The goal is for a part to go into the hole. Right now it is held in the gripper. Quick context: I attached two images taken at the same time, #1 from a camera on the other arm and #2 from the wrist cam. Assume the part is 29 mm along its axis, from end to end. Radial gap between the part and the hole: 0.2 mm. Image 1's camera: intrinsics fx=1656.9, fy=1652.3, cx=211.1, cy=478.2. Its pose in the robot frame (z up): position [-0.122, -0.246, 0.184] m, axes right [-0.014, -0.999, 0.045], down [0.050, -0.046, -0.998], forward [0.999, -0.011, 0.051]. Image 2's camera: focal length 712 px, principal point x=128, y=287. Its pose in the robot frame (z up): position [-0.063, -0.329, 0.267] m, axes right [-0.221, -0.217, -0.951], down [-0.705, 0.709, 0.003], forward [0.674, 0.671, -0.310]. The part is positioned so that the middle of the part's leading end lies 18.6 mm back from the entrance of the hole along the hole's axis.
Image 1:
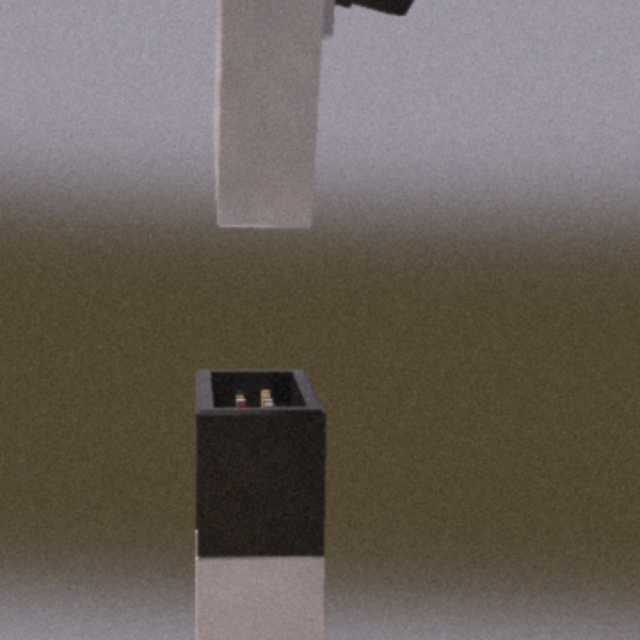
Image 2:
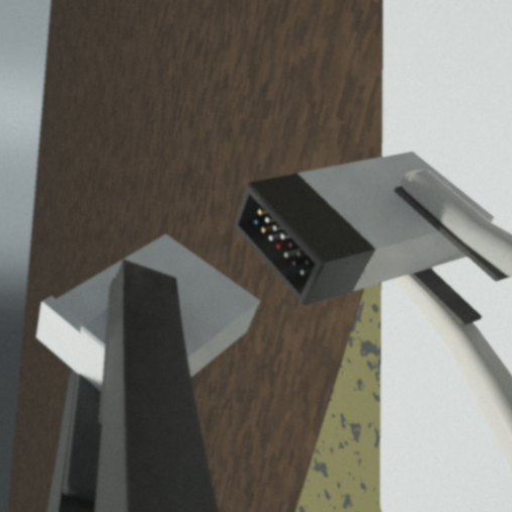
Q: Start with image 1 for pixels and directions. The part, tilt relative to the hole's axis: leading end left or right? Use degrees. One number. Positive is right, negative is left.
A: -2
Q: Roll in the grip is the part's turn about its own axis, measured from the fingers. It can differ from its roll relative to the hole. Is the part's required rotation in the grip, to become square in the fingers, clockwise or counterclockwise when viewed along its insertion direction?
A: Clockwise
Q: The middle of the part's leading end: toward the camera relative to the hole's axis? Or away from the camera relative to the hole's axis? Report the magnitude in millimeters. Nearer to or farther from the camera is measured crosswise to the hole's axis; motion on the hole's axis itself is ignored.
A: toward, 4.9 mm
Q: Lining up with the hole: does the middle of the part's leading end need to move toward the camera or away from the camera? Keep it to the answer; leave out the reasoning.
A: away
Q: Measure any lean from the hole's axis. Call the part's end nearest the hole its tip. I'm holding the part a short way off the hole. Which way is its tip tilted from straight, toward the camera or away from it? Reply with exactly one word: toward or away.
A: away
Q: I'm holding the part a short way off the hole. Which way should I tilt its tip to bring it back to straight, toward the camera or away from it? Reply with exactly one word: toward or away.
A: toward
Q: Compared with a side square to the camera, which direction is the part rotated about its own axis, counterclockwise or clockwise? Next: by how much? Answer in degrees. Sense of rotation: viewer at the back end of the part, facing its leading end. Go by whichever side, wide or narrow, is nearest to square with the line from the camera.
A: counterclockwise, 3 degrees
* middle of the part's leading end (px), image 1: x=259, y=180
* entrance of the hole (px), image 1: x=255, y=387
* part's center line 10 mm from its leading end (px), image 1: x=264, y=65
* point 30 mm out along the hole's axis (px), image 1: x=257, y=44
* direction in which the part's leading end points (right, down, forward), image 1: [-0.02, 0.85, 0.53]
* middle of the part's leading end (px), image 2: x=206, y=281
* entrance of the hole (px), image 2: x=274, y=243
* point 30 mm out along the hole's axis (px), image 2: x=135, y=276
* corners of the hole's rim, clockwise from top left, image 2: x=249, y=193, x=315, y=263, x=300, y=295, x=237, y=224
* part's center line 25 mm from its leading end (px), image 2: x=108, y=350
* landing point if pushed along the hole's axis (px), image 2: x=289, y=259
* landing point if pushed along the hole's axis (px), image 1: x=258, y=396
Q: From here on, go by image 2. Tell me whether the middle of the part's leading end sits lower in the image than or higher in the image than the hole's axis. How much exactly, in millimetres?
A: lower, 3.8 mm
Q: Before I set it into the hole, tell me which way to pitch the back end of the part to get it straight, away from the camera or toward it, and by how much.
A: Away from the camera by 14°
